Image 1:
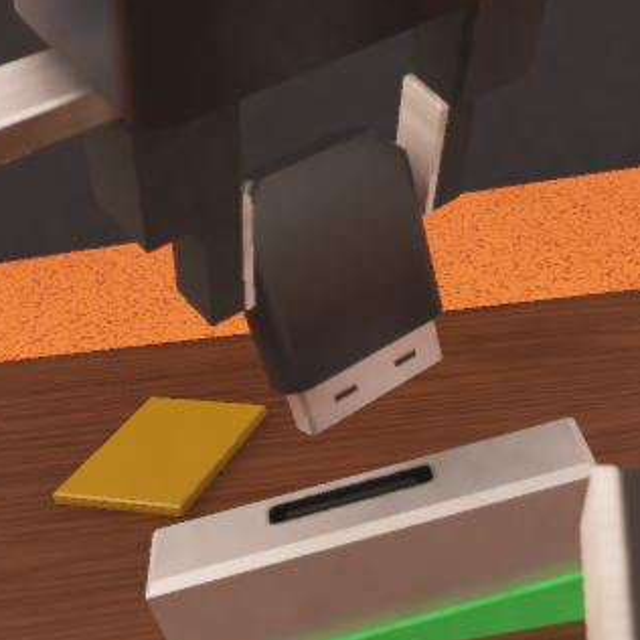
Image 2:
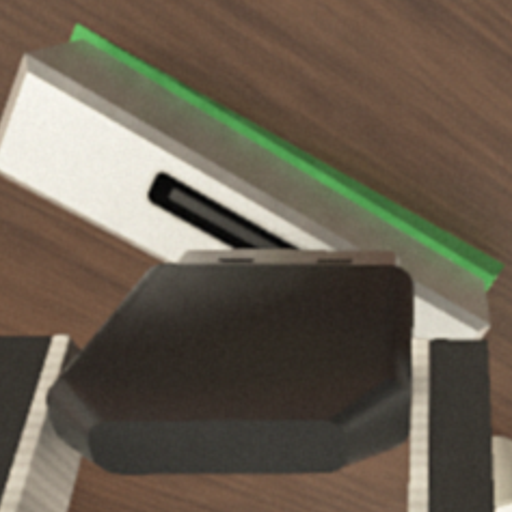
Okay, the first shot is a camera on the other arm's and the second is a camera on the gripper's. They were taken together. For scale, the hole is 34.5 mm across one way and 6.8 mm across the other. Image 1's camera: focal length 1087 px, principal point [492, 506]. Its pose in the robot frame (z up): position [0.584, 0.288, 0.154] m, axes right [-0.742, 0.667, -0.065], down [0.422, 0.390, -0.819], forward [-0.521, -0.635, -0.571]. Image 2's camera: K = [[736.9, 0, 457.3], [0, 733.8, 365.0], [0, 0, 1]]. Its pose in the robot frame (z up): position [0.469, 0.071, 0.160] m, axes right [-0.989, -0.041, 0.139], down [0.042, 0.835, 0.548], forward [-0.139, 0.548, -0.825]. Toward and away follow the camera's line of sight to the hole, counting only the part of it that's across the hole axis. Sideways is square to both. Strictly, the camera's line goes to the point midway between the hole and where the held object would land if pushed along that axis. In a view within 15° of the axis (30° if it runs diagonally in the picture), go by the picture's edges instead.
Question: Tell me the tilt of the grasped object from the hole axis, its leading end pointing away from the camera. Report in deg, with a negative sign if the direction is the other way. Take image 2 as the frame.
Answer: 0

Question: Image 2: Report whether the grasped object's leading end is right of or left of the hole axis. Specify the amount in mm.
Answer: Right, 10 mm

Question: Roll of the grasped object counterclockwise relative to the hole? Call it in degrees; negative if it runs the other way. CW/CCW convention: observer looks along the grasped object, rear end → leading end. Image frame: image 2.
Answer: 32

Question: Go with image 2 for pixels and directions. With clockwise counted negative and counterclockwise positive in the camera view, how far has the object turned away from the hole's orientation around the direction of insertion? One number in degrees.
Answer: +32°

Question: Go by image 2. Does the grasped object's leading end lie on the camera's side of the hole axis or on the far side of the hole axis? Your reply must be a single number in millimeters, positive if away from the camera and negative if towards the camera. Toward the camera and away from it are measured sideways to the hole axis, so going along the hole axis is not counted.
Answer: -7

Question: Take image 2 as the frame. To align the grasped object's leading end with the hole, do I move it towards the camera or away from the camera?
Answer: Away

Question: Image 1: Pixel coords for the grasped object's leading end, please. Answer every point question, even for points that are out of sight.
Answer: [372, 391]

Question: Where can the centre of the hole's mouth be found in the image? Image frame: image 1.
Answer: [350, 494]

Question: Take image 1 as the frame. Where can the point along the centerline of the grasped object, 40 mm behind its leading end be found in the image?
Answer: [317, 201]

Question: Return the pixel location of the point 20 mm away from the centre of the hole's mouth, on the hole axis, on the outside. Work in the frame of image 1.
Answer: [322, 412]

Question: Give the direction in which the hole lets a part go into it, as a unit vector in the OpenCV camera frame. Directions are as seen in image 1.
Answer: [0.19, 0.79, 0.58]

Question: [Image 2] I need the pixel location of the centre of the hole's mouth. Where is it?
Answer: [241, 234]

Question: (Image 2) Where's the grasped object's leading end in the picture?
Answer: [292, 268]

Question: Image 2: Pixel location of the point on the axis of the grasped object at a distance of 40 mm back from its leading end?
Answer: [238, 402]

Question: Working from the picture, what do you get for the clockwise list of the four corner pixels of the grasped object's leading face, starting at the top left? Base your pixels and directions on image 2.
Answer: [180, 248], [398, 250], [399, 287], [187, 286]

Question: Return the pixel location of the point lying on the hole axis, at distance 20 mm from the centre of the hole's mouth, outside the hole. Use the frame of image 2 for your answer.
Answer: [212, 276]

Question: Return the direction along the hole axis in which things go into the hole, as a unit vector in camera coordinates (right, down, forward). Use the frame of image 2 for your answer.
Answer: [-0.03, -0.49, 0.87]

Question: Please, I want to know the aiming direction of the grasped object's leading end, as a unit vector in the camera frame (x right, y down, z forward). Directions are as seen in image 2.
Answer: [-0.04, -0.50, 0.87]

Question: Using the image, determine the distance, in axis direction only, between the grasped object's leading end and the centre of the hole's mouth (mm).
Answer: 18 mm

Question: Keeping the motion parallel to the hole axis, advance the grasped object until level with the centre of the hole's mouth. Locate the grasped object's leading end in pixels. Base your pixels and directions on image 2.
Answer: [308, 232]

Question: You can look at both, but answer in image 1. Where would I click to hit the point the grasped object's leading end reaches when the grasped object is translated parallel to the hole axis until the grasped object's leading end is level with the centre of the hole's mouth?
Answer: [393, 463]
